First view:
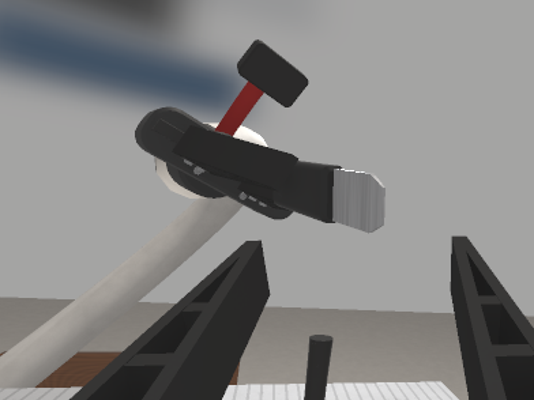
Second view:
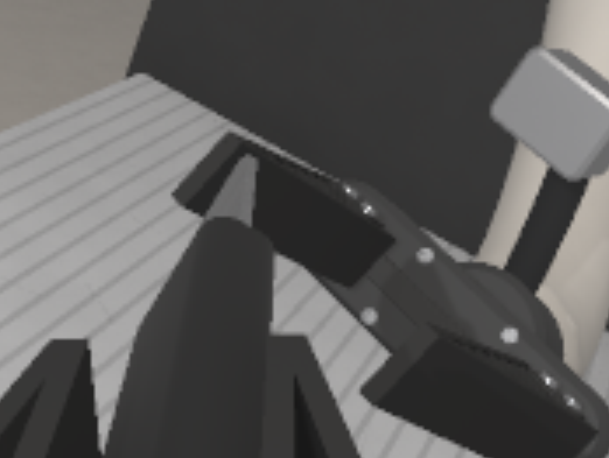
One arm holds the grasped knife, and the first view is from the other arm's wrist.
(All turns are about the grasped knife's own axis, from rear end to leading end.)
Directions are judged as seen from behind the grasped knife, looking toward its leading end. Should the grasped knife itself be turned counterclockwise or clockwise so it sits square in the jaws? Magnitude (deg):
Counterclockwise, 32 degrees
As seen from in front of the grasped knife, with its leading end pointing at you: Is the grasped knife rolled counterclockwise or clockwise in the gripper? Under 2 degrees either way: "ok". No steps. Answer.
Counterclockwise
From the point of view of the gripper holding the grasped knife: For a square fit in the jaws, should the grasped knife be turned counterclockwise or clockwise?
Counterclockwise
